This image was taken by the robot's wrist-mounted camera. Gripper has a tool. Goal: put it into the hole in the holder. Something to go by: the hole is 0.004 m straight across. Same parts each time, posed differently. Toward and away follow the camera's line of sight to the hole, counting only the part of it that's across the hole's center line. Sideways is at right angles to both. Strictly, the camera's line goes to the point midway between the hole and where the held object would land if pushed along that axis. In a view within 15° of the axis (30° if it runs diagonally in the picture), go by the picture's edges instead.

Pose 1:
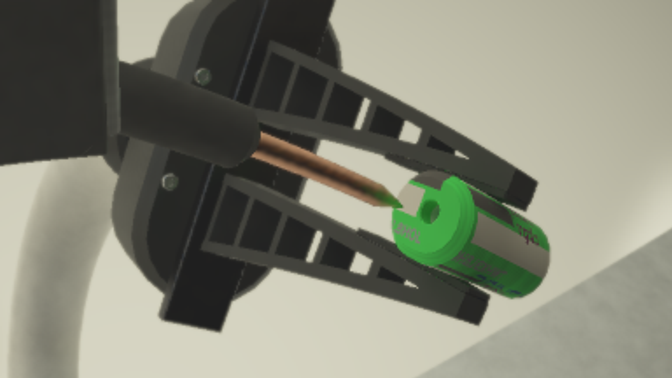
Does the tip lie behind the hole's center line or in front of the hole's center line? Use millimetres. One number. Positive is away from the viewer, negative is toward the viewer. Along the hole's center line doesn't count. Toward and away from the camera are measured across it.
0.7
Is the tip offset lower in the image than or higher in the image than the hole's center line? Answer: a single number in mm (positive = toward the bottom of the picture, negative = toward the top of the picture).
1.1
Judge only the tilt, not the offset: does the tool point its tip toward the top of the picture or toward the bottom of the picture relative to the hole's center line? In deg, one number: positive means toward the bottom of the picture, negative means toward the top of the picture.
1
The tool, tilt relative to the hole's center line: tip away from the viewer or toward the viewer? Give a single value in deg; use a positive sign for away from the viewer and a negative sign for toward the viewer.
-2
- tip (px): (402, 206)

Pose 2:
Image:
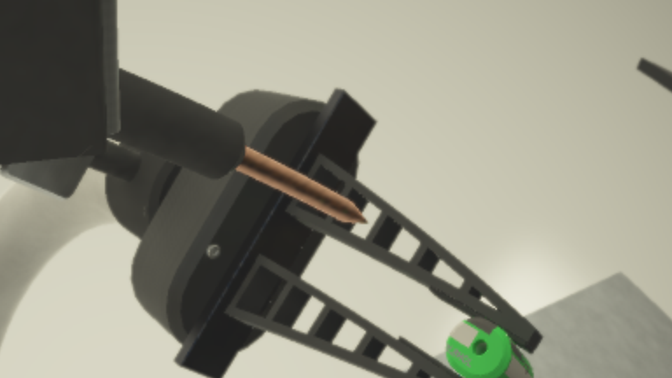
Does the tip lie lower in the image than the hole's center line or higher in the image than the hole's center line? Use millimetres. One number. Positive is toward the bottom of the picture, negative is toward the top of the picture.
-1.0
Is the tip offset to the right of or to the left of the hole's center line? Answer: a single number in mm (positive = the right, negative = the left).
2.6
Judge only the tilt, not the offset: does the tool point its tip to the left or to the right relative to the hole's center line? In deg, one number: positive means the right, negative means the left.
10
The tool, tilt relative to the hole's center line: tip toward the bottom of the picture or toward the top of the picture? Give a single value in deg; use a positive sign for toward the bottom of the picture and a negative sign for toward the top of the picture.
-1
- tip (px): (367, 222)

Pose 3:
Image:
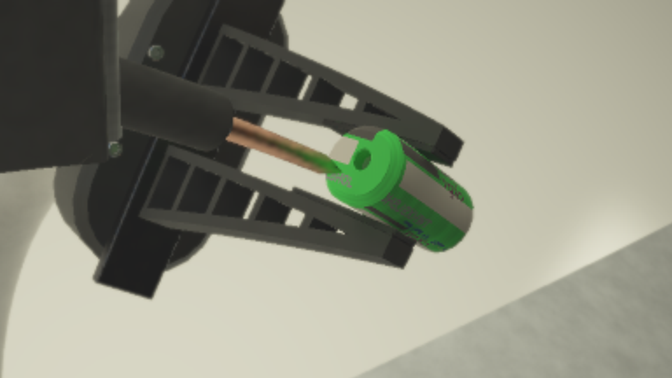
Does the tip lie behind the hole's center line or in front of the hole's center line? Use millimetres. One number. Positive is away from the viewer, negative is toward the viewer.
0.3
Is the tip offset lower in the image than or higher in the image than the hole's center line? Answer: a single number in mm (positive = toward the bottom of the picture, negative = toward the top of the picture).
3.9
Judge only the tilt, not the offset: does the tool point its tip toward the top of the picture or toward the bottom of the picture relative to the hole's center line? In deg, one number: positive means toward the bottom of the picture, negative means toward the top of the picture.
-5
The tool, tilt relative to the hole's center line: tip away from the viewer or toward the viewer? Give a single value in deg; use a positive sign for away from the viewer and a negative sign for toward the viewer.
10
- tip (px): (341, 172)

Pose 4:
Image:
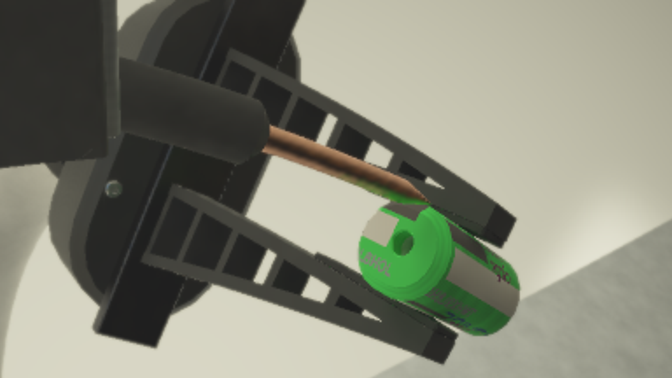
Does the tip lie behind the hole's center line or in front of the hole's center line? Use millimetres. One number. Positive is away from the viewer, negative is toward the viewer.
-1.0
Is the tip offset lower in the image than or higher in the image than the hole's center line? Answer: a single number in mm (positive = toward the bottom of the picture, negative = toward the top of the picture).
-7.4
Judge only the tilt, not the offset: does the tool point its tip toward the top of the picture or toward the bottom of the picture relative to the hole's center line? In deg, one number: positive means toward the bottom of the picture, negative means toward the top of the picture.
-7
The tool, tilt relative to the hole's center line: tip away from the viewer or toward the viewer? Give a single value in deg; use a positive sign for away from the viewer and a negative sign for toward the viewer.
-12
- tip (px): (429, 203)

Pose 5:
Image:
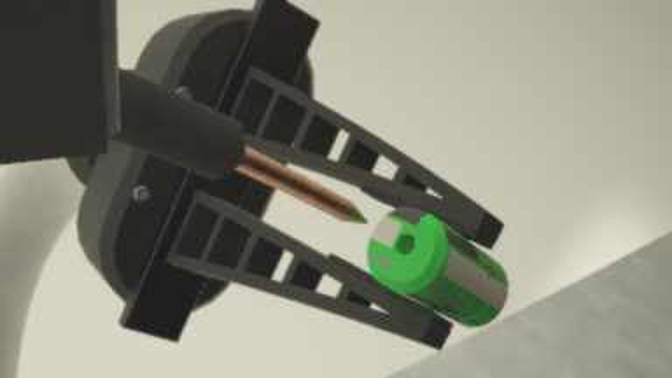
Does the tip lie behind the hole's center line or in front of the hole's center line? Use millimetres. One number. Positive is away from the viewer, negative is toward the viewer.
0.0
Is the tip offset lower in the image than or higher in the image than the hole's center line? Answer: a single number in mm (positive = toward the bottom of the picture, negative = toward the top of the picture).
0.0
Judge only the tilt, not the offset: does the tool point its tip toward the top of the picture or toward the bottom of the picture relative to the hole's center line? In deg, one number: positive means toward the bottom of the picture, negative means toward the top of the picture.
0
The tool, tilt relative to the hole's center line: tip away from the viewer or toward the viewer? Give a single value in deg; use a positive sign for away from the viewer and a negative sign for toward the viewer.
0
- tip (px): (367, 222)

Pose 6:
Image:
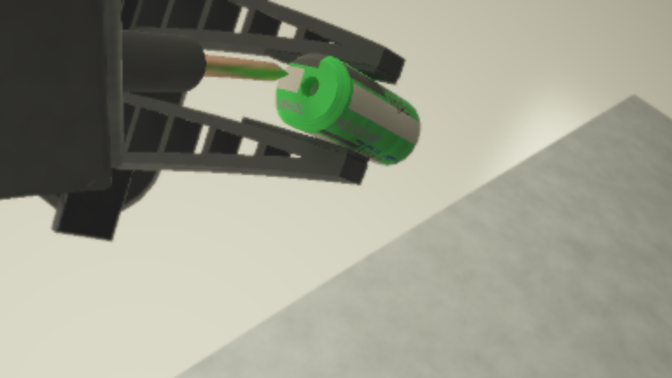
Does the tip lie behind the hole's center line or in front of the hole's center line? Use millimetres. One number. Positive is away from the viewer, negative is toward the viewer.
5.0
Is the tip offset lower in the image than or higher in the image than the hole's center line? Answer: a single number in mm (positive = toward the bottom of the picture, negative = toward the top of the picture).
-0.3
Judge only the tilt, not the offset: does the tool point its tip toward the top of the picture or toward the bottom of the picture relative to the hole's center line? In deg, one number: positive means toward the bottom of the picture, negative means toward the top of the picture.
-10
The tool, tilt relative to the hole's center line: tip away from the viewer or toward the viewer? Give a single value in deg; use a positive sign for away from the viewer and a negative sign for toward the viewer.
19
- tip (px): (287, 73)
